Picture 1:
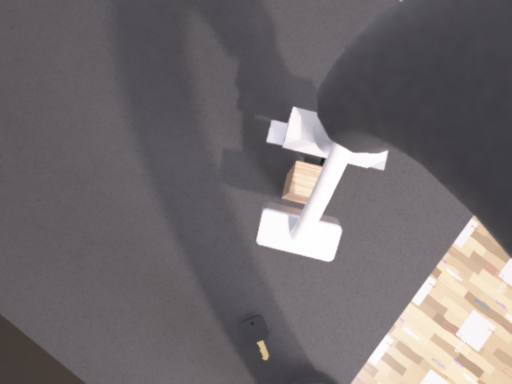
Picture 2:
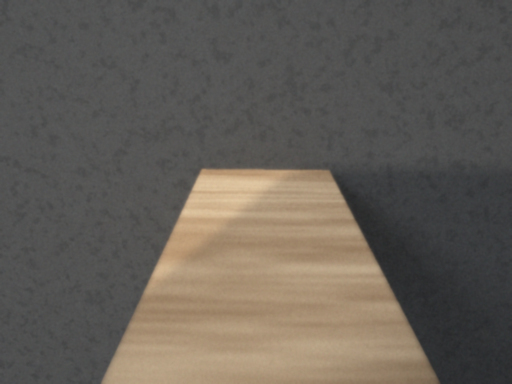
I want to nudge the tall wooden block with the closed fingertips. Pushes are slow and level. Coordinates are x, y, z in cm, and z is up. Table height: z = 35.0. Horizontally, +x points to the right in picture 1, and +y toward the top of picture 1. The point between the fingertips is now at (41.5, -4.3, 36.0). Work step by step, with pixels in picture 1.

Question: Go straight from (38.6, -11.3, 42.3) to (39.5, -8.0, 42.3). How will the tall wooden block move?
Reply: Center of mass: (301, 185)
Path: (294, 220) to (303, 186)
The push is 7.3 cm up, and the edge of the base is 1.4 cm past the center of mass.
Tipping takes table friction over about 0.2, and most tables have more.
Answer: It starts to tip over.
